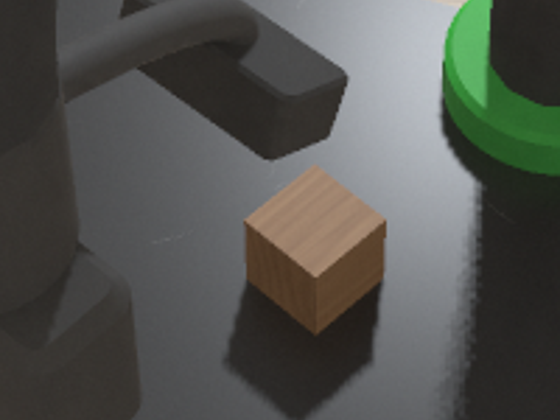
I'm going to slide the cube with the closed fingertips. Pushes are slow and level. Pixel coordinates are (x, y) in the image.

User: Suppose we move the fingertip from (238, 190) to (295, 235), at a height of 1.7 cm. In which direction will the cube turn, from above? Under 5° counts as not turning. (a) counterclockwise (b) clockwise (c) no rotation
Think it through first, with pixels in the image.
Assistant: In the image, it goes mostly right.
The center of mass is at (315, 249).
The push's line passes through the center of mass.
Pushing right, through the center of mass, slides it with almost no turn.
Answer: c
